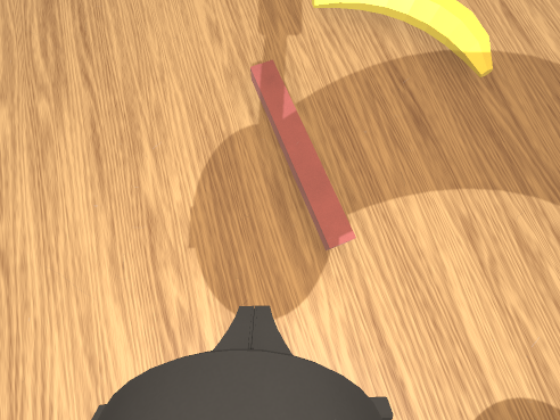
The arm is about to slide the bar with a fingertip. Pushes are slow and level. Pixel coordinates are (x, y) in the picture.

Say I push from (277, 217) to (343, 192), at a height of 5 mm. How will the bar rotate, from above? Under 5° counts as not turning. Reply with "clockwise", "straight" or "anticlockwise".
anticlockwise
